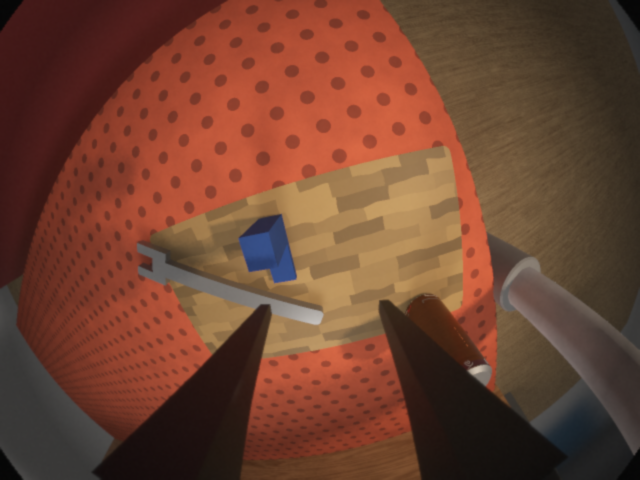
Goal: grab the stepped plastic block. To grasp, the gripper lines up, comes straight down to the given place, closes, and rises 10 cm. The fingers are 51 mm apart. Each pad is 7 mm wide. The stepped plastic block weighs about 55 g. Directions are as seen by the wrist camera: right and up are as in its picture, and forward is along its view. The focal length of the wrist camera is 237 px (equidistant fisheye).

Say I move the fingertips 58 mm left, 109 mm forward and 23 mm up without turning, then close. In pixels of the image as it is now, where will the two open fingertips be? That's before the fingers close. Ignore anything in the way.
(235, 250) and (287, 248)

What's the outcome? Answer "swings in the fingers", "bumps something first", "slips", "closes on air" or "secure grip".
secure grip

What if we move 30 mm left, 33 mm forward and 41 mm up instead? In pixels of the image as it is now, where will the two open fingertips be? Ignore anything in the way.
(234, 227) and (315, 223)

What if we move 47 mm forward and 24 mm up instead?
(284, 253) and (362, 250)

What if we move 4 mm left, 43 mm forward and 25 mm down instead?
(280, 326) and (356, 323)

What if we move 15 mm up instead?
(270, 278) and (379, 274)
